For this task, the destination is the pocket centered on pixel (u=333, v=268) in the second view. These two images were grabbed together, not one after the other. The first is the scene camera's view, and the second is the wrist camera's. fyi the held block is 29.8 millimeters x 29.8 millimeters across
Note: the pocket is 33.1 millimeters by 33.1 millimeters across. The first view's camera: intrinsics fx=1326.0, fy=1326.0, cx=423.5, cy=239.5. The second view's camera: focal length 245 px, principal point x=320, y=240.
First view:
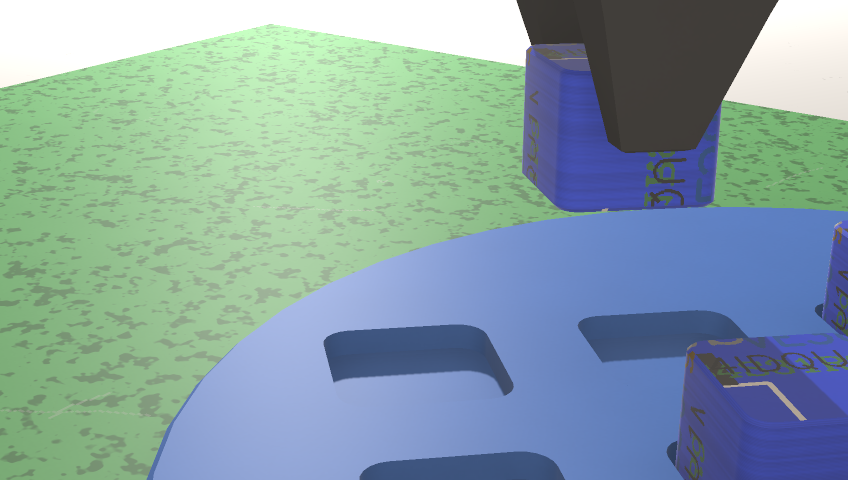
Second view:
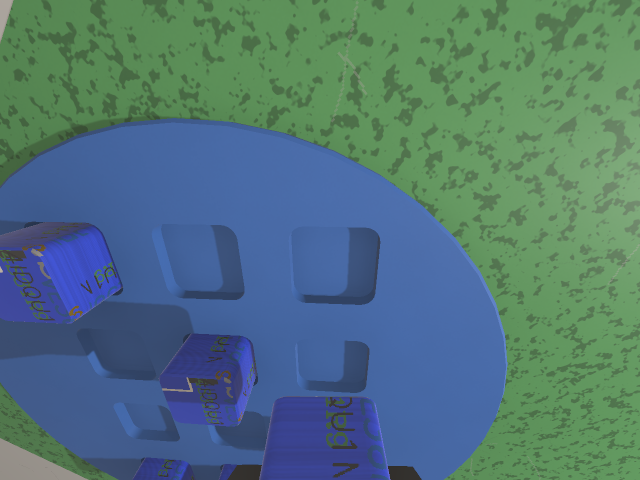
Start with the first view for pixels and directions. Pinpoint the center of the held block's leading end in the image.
x=614, y=188

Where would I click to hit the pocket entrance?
x=415, y=363

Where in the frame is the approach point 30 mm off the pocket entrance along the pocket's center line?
x=418, y=215

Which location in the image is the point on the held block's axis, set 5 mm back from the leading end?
x=615, y=162

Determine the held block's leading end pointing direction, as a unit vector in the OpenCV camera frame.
[-0.01, 0.95, 0.30]

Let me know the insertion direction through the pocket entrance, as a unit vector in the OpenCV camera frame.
[-0.02, 0.94, 0.35]

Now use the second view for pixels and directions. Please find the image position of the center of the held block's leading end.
x=324, y=427

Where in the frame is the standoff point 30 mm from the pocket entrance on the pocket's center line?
x=331, y=323

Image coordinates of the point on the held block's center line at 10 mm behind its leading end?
x=324, y=467

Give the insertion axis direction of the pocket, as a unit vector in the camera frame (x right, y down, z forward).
[0.07, -0.39, 0.92]

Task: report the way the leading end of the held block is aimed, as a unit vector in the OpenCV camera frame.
[0.01, -0.39, 0.92]

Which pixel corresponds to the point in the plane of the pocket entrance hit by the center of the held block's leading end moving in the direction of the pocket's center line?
x=328, y=341

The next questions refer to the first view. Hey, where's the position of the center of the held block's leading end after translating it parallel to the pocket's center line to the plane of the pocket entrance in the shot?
x=602, y=354

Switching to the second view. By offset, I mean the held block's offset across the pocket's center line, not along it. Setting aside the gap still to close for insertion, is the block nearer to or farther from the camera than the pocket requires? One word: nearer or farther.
farther

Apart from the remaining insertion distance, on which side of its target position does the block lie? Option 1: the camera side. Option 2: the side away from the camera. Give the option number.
2

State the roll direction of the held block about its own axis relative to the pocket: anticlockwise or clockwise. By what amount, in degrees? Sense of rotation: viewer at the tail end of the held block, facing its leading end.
0°
